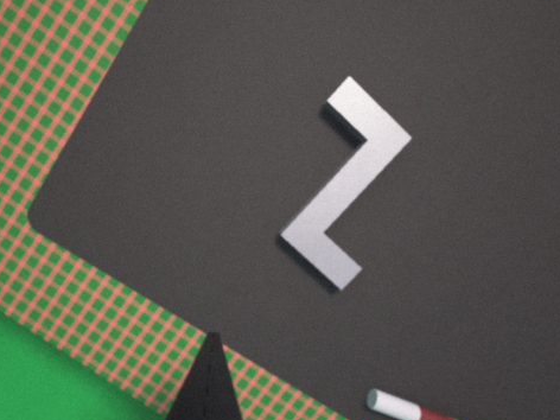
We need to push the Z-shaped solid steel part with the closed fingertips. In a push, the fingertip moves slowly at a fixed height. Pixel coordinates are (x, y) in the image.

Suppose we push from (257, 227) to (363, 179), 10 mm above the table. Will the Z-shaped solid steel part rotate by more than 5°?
Yes
